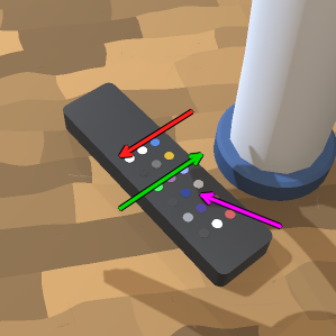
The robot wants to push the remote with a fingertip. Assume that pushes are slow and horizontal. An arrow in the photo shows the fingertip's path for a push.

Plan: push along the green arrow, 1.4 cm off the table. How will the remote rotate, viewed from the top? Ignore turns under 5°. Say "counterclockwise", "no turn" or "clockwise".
counterclockwise
